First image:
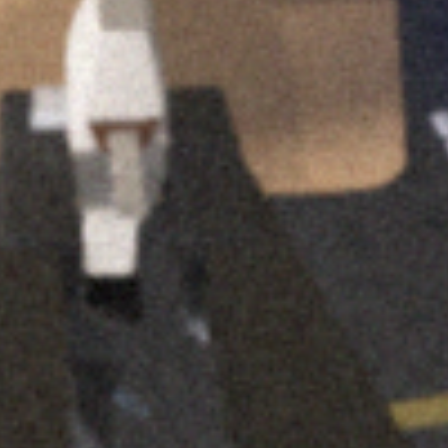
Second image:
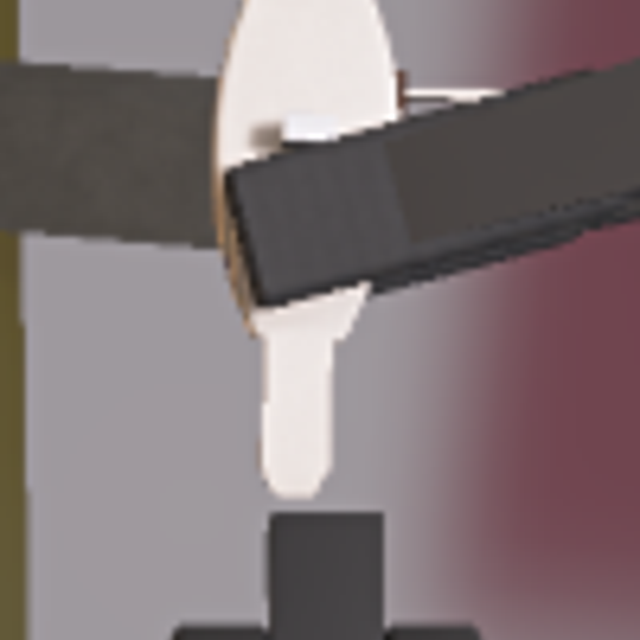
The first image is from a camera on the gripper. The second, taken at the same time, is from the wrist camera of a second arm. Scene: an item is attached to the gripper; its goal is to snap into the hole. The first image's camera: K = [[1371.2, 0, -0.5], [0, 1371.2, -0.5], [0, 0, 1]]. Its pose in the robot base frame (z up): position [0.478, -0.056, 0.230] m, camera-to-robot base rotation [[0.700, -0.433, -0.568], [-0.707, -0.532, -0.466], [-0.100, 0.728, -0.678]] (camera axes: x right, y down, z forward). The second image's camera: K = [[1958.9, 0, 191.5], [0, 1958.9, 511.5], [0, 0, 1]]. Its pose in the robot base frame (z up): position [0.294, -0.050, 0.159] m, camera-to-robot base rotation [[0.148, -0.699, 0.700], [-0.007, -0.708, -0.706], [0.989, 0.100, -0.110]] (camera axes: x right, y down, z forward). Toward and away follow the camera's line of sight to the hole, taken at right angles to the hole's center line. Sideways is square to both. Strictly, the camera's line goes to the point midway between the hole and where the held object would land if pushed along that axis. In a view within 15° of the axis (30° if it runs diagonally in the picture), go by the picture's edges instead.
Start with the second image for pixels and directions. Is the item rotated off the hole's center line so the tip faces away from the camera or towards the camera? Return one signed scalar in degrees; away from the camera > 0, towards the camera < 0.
12

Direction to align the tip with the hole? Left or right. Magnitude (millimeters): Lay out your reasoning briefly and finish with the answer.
Tip at (292, 494), hole at (323, 522)
Gap along the axis ≈ 2.0 mm
Pushed straight in, it lands at (292, 522)
Its miss has a component of 30.1 px left
Scale that way ≈ 14.29 px/mm
Offset = 30.1 / 14.29 = 2.1 mm
Answer: 2.1 mm right

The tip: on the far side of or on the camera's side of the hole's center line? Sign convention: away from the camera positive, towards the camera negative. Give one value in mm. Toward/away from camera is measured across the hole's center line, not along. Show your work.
The second image: tip at (292, 494), hole at (323, 522)
The first image: tip at (108, 263), hole at (106, 291)
Let g be the gap along the axis, d the offset away from the second image's camera, and s the offset to the right in the second image
s ≈ -2.1 mm
In the second image it looks 2.0 mm out along the axis: 0.98 g - 0.19 d = 2.0
In the first image it looks -0.9 mm across the axis (right is positive): 0.95 d + 0.31 s = -0.9
Solving: g = 2.0 mm, d = -0.3 mm
Answer: -0.3

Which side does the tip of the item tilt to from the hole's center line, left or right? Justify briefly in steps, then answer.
Tip at (292, 494)
30 mm back along its center line: (305, 65)
If it were straight, that would be at (288, 93)
The difference has a component of 17.7 px right
At about 14.0 px/mm, that's 17.7 / 14.0 = 1.3 mm
Its back end leans asin(1.3 / 30) = 2° that way, so its tip points left
Answer: left
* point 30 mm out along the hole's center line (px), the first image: (186, 92)
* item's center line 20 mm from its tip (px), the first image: (114, 137)
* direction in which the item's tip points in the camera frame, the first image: [0.02, 0.73, 0.68]
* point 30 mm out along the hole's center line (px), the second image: (317, 119)
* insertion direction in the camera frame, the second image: [0.00, 0.98, -0.19]
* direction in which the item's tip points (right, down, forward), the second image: [-0.03, 1.00, 0.02]
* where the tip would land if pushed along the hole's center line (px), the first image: (103, 274)

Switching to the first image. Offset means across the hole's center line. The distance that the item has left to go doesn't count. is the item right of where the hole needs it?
no

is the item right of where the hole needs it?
no
